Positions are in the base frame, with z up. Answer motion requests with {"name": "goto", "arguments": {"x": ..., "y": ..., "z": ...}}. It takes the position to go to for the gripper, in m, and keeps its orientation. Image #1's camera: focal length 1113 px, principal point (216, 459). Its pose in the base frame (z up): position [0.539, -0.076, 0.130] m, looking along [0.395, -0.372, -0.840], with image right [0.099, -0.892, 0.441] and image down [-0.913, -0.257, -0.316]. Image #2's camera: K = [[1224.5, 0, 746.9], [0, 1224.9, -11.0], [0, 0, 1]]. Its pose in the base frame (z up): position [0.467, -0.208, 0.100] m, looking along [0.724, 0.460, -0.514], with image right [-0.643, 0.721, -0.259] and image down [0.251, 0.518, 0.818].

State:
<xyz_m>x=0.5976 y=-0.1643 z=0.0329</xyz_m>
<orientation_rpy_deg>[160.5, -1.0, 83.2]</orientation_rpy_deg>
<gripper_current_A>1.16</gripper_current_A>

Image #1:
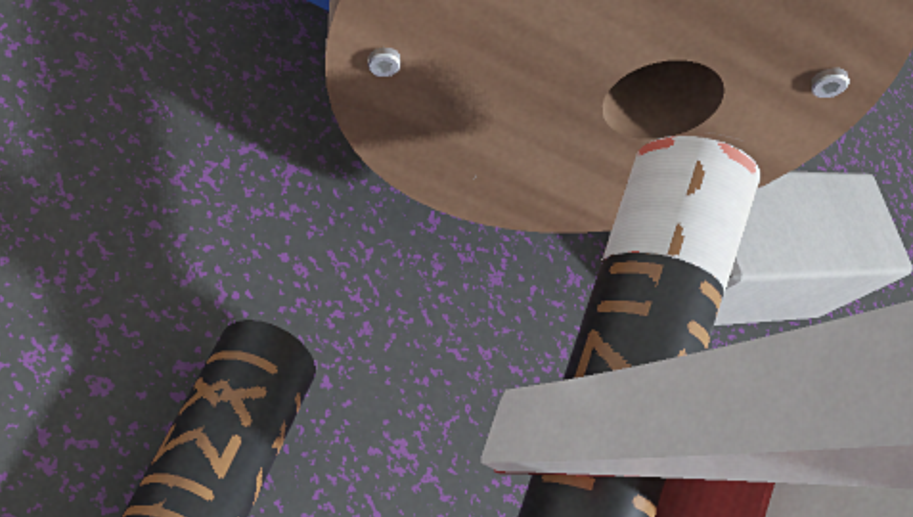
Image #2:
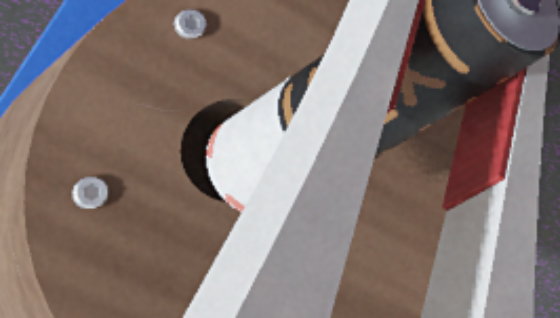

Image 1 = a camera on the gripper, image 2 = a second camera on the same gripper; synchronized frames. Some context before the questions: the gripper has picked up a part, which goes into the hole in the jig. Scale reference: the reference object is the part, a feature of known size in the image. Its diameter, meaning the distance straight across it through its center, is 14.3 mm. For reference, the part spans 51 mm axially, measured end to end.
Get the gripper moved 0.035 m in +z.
{"name": "goto", "arguments": {"x": 0.5976, "y": -0.1643, "z": 0.0679}}
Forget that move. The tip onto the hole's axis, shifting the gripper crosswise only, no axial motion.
{"name": "goto", "arguments": {"x": 0.5976, "y": -0.1647, "z": 0.0281}}
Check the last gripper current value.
1.16 A
